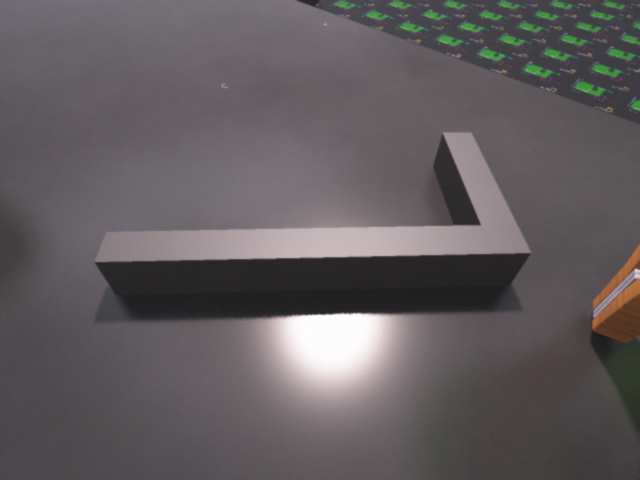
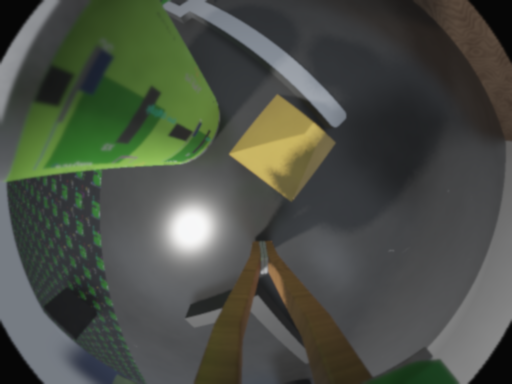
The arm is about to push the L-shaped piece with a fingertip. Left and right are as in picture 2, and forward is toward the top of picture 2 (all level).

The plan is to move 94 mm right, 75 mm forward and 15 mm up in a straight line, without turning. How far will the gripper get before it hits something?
All the way
